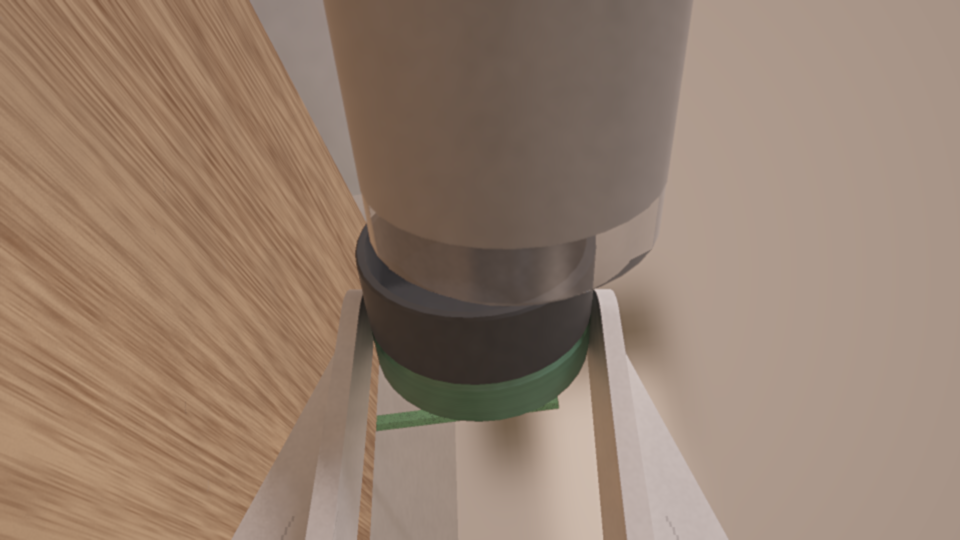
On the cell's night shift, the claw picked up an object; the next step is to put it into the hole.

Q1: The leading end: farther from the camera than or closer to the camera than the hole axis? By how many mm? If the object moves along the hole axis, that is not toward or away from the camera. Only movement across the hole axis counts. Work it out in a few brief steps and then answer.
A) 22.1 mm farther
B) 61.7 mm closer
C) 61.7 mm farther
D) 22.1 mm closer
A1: Leading end at (512, 225), hole at (474, 235)
Gap along the axis ≈ 17.3 mm
Pushed straight in, it lands at (515, 333)
Its miss has a component of 98.5 px closer to the camera
Scale that way ≈ 4.46 px/mm
Offset = 98.5 / 4.46 = 22.1 mm
Answer: D
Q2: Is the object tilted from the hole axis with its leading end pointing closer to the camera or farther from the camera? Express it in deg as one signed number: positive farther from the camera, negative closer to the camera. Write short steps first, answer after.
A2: If it were straight, the object would be seen about 55° from end-on
It's seen about 57° from end-on
Its rear end leans 57 - 55 = 2° farther from the camera, so its leading end points closer to the camera
Answer: -2
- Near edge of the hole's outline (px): (476, 311)
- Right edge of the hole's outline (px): (585, 229)
